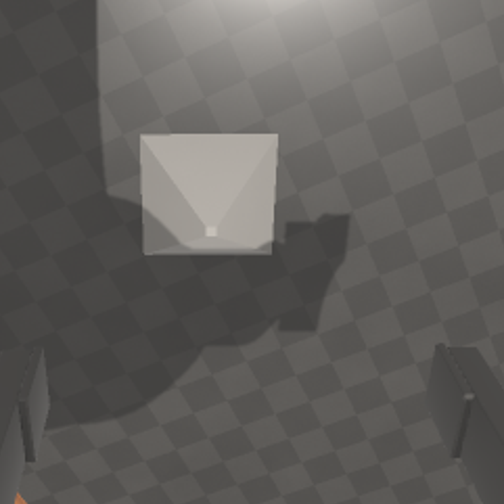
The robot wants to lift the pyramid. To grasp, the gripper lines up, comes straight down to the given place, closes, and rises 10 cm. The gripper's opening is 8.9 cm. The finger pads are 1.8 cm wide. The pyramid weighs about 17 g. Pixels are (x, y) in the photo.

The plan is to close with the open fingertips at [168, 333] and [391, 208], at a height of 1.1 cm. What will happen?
The fingers miss it, and close on air.
